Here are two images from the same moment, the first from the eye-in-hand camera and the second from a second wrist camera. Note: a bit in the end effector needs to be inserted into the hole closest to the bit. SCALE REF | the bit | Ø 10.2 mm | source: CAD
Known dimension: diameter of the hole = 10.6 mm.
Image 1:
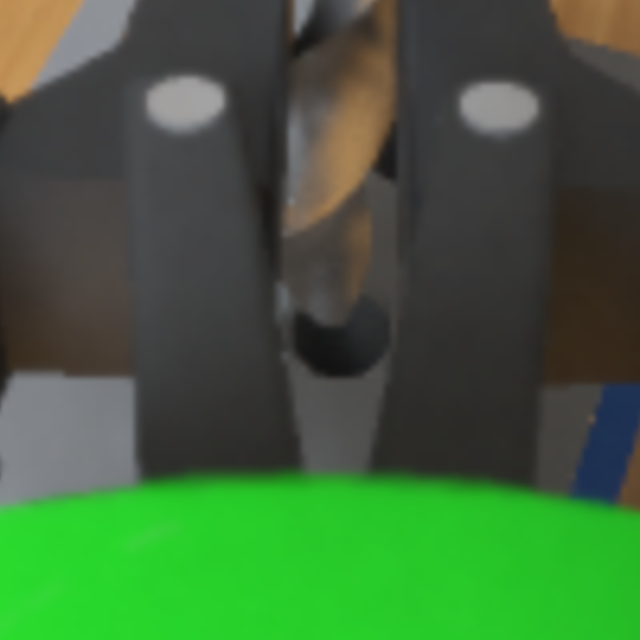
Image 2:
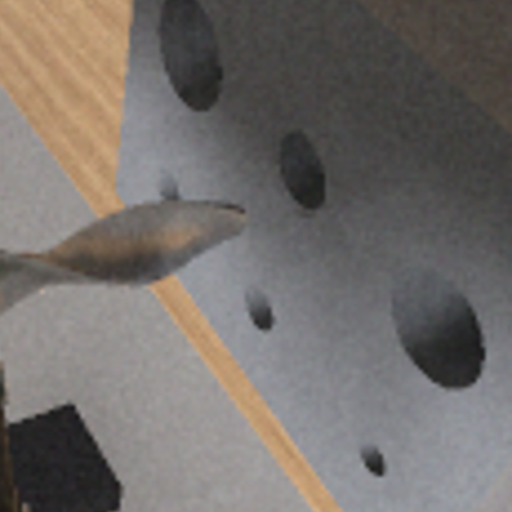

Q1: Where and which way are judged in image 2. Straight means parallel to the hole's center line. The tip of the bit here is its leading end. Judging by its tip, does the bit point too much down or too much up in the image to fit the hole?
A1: down
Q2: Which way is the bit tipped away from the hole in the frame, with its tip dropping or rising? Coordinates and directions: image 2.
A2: dropping
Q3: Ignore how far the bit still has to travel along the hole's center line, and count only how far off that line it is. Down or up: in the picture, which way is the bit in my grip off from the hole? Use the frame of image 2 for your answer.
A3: down
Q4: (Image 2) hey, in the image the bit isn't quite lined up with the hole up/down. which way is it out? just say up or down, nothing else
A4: down
